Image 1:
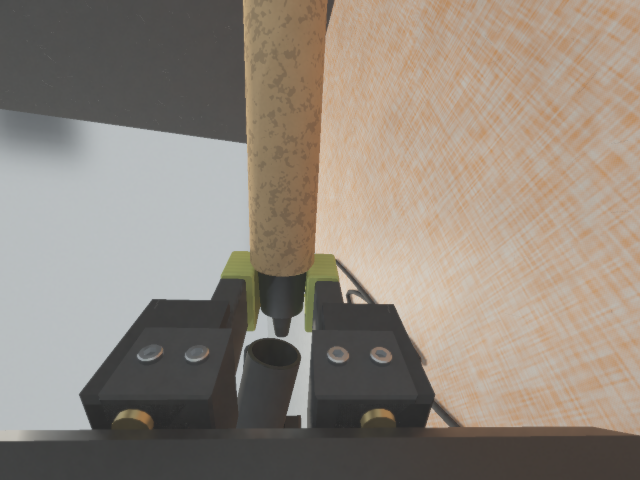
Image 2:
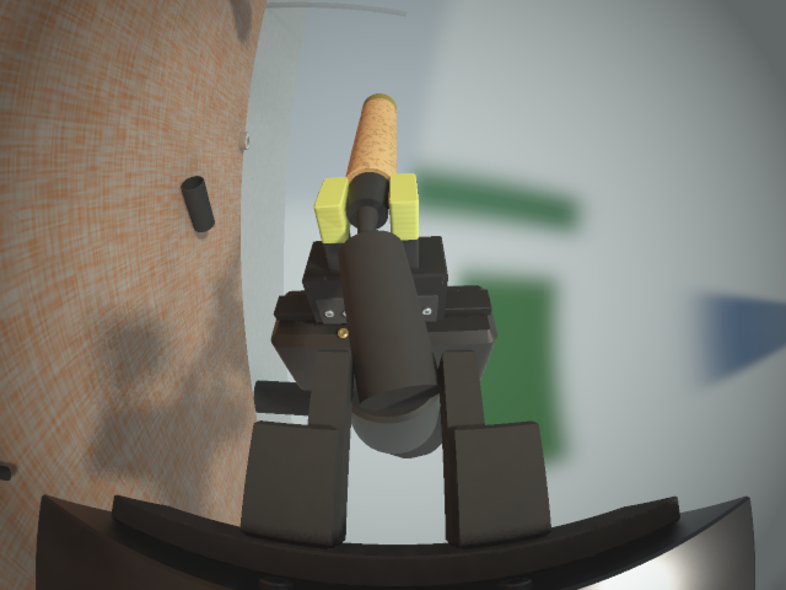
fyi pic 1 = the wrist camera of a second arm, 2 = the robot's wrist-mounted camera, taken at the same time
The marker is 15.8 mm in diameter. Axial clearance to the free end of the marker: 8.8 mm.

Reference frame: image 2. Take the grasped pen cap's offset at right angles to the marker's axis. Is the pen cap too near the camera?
Yes
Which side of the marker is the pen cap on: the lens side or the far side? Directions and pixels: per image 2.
the lens side
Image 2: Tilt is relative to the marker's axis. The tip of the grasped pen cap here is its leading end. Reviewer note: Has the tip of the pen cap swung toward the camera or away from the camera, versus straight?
The tip has swung 4° toward the camera.
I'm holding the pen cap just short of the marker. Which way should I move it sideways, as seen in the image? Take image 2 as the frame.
Left.
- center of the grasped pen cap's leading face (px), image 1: (275, 351)
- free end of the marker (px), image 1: (281, 333)
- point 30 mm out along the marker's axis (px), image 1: (280, 400)
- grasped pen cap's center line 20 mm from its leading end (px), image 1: (263, 398)
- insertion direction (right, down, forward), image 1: [0.05, -0.94, -0.35]
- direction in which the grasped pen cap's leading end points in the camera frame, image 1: [0.24, -0.95, -0.22]
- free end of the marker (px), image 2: (365, 235)
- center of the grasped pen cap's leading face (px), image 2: (370, 252)
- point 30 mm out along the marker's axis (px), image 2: (358, 315)
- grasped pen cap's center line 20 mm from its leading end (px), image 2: (383, 311)
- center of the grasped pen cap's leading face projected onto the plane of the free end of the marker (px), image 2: (372, 232)
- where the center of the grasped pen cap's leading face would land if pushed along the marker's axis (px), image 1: (275, 331)
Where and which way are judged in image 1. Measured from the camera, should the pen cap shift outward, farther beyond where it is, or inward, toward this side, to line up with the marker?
Inward
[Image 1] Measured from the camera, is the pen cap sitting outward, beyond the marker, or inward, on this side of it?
Outward
